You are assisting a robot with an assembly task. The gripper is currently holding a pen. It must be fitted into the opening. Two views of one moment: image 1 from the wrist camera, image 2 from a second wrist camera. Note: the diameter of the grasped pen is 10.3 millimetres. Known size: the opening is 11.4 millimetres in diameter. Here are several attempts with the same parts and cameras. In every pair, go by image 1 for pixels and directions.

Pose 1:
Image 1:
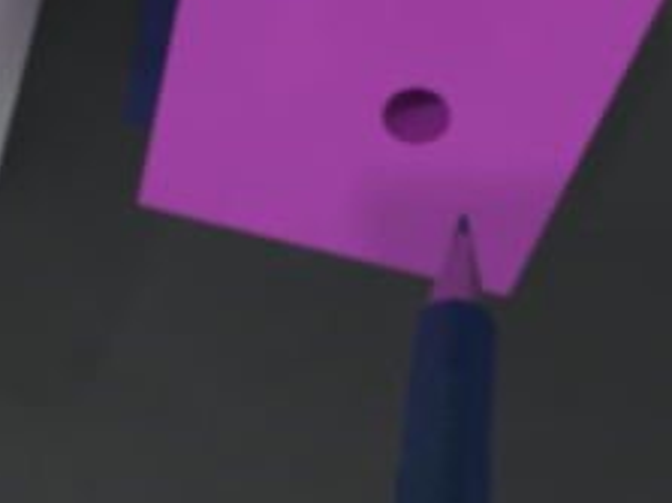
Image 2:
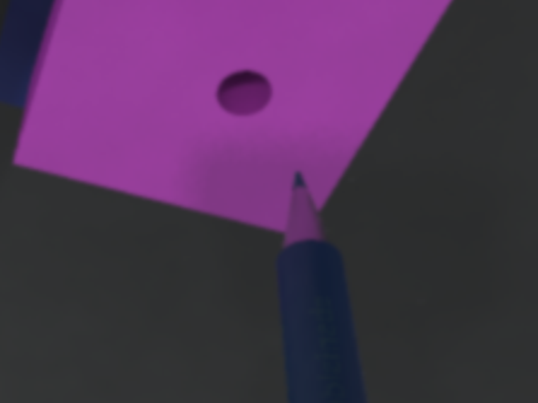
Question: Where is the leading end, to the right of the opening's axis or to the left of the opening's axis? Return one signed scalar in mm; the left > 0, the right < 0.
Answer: -7.4
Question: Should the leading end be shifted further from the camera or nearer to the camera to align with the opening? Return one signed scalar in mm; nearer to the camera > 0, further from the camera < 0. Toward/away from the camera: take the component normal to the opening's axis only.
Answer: 0.2
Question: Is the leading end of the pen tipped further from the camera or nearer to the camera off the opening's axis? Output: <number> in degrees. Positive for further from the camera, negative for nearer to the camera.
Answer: 0
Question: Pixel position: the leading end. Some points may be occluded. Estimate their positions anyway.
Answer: (463, 215)
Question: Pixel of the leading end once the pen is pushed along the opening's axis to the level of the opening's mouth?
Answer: (461, 118)
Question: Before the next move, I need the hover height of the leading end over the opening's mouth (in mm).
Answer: 24.6 mm

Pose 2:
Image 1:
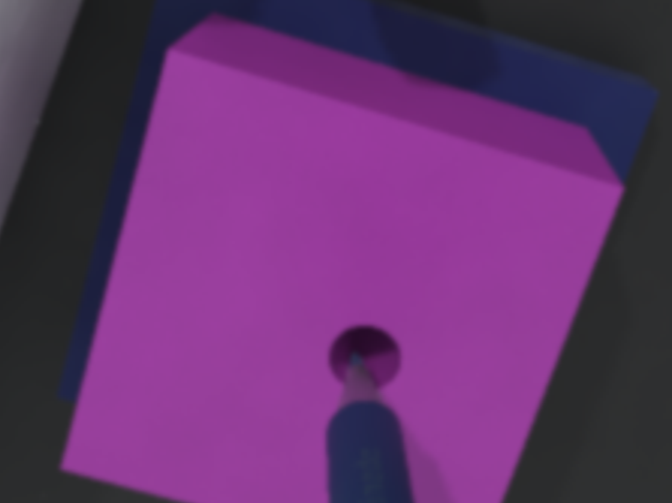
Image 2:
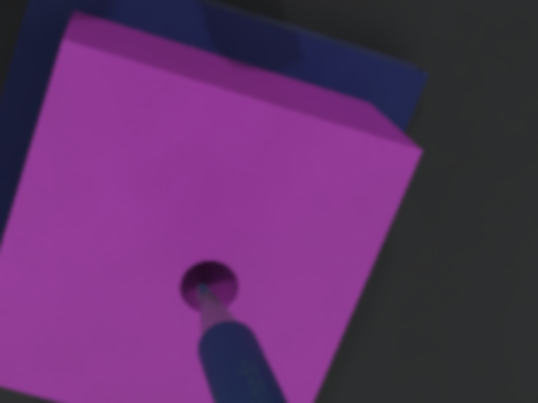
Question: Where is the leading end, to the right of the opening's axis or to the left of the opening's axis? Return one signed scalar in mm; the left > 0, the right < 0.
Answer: 1.5
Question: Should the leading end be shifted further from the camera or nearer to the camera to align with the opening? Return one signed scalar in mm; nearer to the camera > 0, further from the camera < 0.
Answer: -0.3
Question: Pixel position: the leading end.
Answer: (355, 356)
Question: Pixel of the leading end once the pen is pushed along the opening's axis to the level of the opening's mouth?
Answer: (355, 355)
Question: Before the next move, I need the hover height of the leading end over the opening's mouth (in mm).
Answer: 0.2 mm

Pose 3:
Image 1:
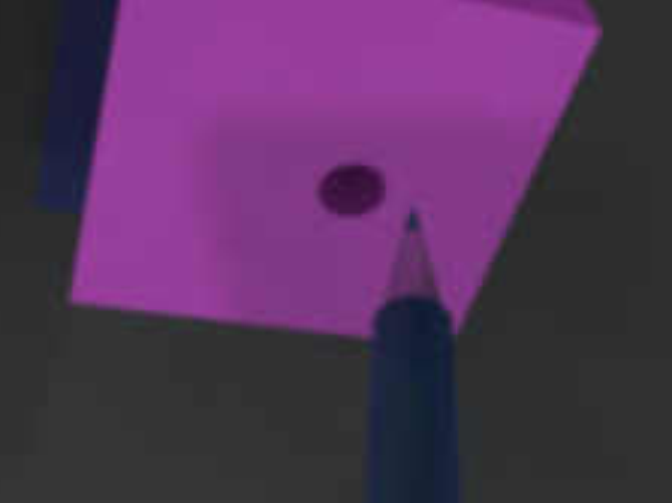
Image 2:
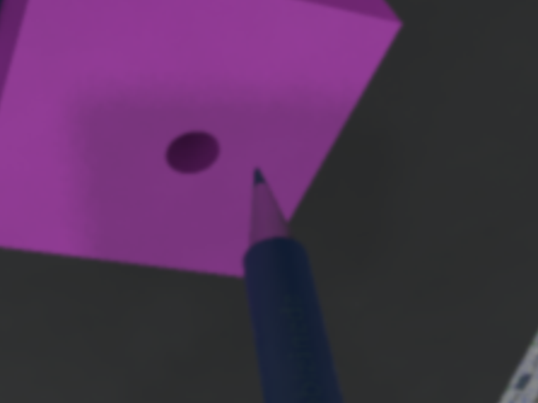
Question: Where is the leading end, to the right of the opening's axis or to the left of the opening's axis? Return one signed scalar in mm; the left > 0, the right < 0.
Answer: -8.7
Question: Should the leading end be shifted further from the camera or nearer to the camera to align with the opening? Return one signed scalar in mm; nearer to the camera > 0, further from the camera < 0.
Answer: -9.9
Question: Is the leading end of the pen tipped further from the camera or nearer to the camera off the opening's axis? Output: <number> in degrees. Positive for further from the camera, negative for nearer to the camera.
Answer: 2
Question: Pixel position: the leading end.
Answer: (412, 211)
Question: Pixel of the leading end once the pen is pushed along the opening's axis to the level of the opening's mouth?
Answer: (398, 135)
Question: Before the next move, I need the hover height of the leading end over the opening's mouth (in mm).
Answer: 18.3 mm

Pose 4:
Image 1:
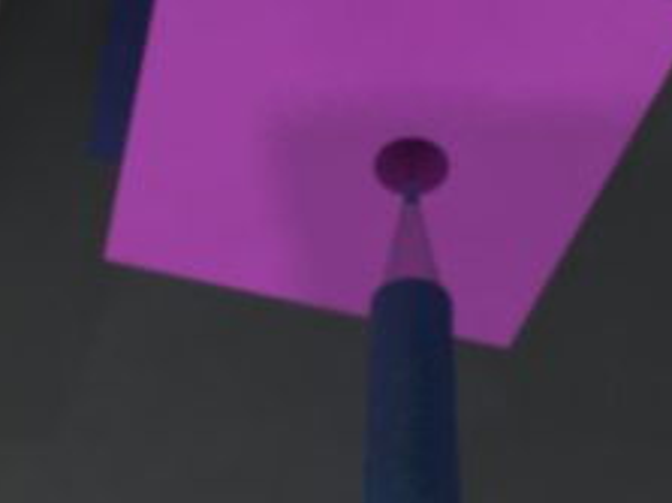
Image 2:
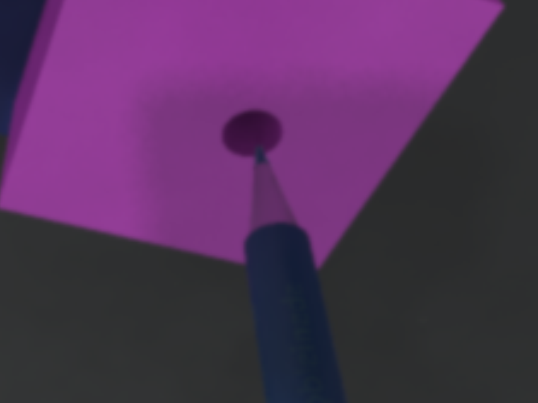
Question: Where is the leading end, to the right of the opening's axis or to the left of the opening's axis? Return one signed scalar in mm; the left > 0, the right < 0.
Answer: 0.1
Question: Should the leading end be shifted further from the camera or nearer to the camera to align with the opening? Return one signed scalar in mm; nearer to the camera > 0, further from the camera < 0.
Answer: -3.1
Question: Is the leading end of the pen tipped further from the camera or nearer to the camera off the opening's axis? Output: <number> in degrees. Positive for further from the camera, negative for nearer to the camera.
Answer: -2
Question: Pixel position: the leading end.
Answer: (411, 184)
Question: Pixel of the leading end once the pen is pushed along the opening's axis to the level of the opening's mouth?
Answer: (411, 151)
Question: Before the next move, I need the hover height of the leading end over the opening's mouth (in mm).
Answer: 7.5 mm

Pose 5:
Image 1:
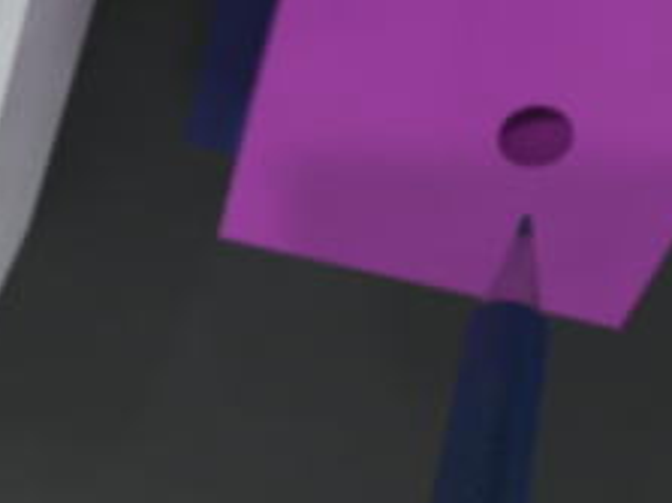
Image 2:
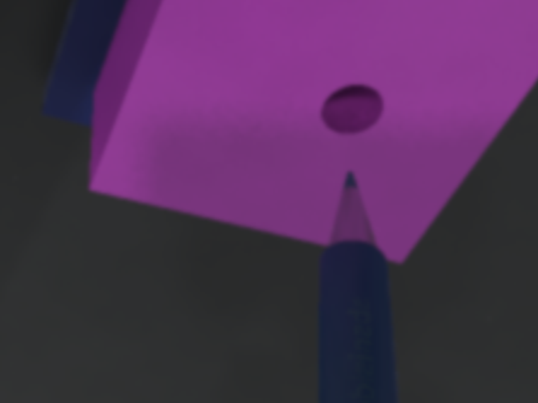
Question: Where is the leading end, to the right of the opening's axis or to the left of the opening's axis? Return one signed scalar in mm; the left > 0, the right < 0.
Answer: 2.9
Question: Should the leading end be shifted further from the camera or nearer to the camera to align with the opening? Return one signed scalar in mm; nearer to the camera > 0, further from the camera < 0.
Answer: 5.8
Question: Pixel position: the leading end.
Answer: (527, 215)
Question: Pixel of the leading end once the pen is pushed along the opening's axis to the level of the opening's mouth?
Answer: (521, 170)
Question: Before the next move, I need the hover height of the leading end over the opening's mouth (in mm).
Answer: 10.5 mm
